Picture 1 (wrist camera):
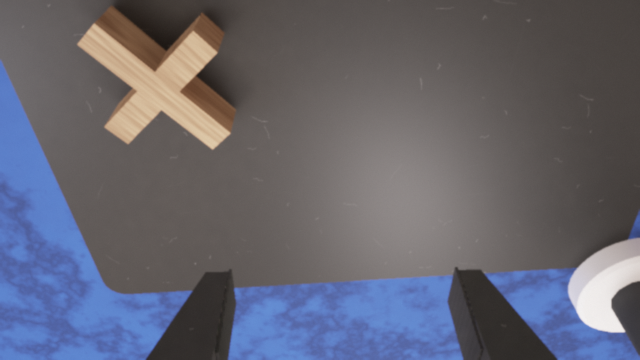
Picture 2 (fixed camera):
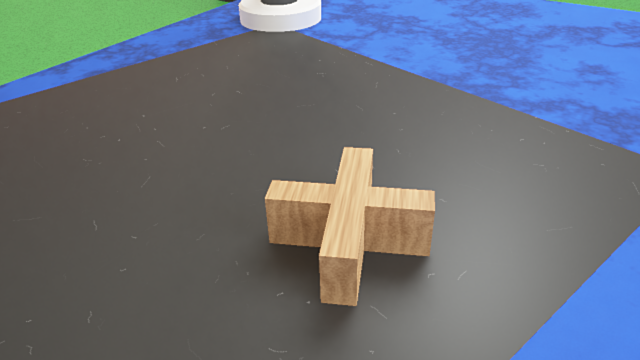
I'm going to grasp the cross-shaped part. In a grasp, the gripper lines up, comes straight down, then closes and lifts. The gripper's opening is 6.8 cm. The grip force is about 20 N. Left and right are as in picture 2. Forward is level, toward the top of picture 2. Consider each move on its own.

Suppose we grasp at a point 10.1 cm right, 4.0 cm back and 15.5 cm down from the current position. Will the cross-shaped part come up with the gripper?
No.

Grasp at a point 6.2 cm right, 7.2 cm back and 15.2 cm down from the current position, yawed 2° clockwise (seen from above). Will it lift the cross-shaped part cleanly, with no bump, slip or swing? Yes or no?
Yes

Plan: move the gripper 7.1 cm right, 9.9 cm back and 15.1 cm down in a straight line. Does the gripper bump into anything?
Yes

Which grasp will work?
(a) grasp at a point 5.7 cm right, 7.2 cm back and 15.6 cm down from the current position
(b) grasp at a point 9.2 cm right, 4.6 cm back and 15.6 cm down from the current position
(a)

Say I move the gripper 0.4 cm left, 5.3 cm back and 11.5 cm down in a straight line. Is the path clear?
Yes.

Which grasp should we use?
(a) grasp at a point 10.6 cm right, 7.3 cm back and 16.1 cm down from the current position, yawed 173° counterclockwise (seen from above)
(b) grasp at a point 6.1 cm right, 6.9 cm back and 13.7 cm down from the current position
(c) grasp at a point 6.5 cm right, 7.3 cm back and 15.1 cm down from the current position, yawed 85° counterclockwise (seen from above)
(c)

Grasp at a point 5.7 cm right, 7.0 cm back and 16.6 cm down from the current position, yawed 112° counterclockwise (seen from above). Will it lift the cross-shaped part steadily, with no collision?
No

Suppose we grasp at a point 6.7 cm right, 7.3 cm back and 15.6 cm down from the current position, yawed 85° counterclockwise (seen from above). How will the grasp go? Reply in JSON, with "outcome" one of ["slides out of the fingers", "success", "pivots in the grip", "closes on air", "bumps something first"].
{"outcome": "success"}

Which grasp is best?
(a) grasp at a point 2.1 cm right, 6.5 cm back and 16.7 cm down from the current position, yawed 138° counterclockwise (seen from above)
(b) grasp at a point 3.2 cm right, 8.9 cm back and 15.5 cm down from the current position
(a)

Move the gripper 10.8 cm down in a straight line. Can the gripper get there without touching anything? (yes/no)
yes

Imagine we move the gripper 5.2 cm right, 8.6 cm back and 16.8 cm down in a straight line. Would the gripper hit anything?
Yes.
